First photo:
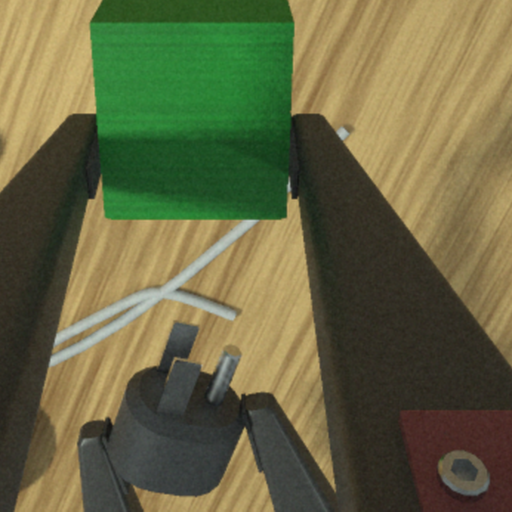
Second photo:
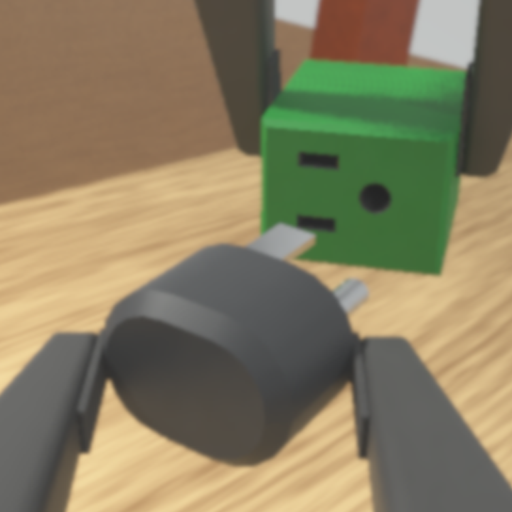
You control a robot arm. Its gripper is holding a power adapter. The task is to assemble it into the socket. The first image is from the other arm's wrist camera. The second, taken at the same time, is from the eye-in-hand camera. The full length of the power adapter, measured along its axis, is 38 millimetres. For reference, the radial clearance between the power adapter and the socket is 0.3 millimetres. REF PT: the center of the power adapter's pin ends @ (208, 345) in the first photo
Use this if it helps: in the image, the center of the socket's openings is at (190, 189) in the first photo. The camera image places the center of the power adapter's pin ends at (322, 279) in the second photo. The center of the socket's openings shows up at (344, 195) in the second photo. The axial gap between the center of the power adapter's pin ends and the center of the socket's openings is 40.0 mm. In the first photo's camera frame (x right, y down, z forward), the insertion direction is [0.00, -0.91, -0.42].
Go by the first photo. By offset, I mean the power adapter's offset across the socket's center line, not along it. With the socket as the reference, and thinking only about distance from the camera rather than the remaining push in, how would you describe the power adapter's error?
Closer to the camera than the target
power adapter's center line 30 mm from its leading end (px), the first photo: (173, 438)
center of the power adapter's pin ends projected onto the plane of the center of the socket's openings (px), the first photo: (207, 195)
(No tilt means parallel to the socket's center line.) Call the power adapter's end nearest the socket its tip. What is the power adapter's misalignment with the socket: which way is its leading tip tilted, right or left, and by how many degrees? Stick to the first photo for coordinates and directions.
Right, 18 degrees
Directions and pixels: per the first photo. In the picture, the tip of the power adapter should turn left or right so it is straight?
left
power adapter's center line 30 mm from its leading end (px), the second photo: (216, 361)
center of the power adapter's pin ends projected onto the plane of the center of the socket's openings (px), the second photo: (363, 184)
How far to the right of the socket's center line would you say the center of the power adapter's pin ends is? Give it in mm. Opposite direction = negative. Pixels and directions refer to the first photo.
+3
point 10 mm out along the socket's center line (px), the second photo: (334, 216)
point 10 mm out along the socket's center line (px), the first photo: (191, 229)
